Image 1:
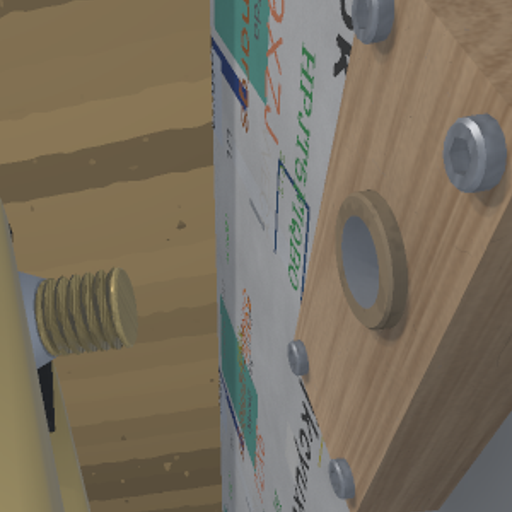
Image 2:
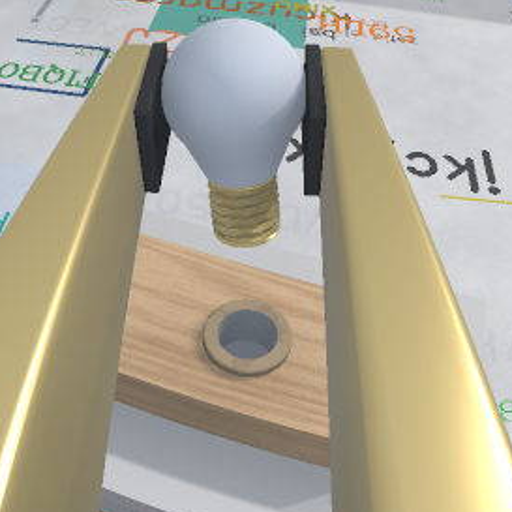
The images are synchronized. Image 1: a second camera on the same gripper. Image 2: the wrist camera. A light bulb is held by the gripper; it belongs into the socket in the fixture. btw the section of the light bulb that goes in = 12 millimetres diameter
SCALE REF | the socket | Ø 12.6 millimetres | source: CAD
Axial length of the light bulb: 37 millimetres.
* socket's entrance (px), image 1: [359, 262]
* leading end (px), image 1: [127, 307]
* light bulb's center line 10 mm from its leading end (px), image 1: [61, 316]
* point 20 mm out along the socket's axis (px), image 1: [207, 287]
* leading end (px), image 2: [247, 229]
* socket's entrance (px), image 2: [247, 333]
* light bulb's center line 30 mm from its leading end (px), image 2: [232, 67]
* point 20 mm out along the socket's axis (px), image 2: [253, 274]
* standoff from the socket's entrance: 31.0 mm
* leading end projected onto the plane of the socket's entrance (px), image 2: [238, 329]
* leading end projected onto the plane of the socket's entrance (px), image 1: [355, 269]
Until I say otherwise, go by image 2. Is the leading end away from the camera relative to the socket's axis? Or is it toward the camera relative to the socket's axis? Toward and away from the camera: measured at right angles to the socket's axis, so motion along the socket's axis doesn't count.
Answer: away
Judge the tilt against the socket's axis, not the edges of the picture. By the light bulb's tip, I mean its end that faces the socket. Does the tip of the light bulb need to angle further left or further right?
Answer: Further left
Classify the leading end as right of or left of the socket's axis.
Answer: left
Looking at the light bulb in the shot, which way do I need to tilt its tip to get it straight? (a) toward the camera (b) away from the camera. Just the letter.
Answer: b
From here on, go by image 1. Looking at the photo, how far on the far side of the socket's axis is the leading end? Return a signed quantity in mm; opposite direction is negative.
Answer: +1.9
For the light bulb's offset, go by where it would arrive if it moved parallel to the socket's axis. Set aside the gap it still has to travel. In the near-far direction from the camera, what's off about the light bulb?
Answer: It's too far from the camera.
